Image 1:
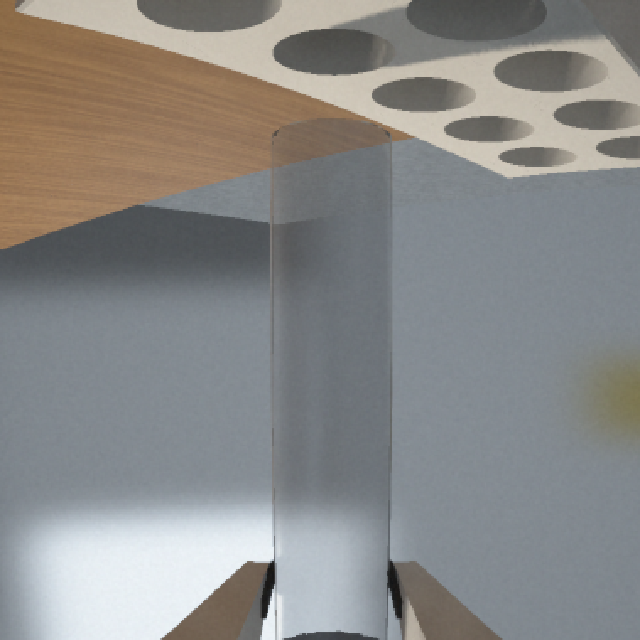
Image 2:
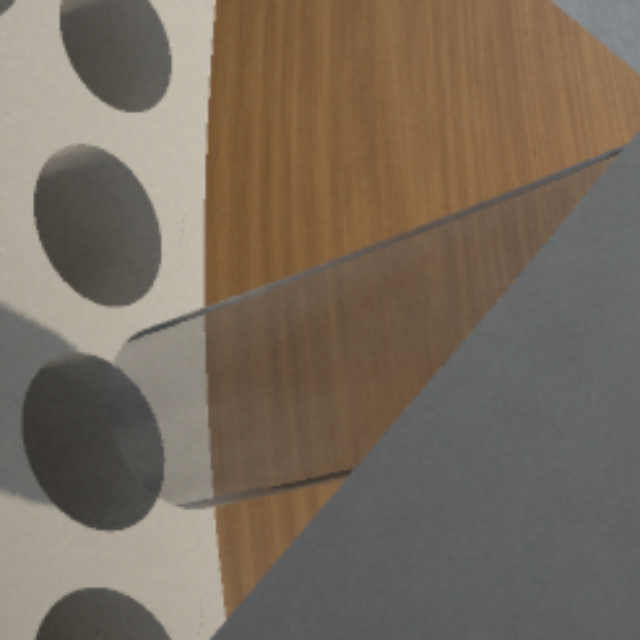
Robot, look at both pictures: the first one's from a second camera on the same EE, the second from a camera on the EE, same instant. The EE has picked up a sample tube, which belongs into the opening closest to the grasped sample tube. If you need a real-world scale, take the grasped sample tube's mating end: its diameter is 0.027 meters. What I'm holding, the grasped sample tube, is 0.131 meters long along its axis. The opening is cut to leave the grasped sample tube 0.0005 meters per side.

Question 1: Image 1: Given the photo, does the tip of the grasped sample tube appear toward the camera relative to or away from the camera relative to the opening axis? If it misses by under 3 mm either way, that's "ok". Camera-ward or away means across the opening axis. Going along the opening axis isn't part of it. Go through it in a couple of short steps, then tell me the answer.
Image 1: leading end at [331, 134], opening at [334, 53]
Image 2: leading end at [176, 418], opening at [95, 441]
Let g be the gap along the axis, d the offset away from image 1's camera, and s the offset to the right in image 1
s ≈ -0.6 mm
In image 1 it looks 18.6 mm out along the axis: 0.92 g + 0.4 d = 18.6
In image 2 it looks 13.0 mm out along the axis: 0.59 g + 0.72 d - 0.37 s = 13.0
Solving: g = 19.4 mm, d = 1.8 mm
So: ok
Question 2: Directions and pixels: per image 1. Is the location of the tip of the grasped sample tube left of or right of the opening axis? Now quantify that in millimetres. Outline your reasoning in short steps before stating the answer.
Leading end at [331, 134], opening at [334, 53]
Gap along the axis ≈ 19.6 mm
Pushed straight in, it lands at [331, 56]
Its miss has a component of 2.6 px left
Scale that way ≈ 4.4 px/mm
Offset = 2.6 / 4.4 = 0.6 mm
So: left, 0.6 mm
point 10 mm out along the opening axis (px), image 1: [334, 92]
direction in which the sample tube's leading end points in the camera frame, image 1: [0.00, -0.99, -0.16]
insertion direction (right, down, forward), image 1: [0.00, -0.99, -0.16]
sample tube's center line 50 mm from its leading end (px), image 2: [433, 341]
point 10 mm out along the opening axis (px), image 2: [131, 432]
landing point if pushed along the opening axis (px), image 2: [103, 438]
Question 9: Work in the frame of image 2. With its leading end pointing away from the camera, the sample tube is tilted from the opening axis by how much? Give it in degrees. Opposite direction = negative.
0
